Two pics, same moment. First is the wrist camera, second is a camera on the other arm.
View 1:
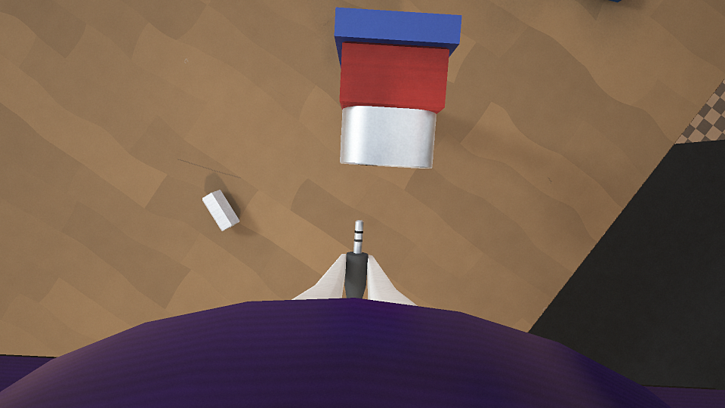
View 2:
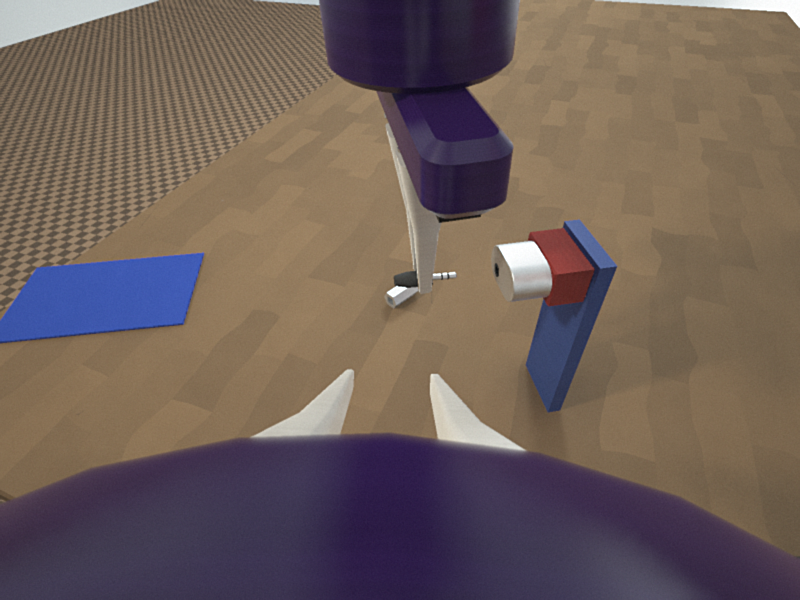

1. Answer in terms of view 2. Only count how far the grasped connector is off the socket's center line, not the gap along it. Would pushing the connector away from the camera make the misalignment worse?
Yes
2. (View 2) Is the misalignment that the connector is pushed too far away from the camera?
Yes
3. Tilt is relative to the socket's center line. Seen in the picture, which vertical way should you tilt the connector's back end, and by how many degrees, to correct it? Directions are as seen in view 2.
Down, 2°
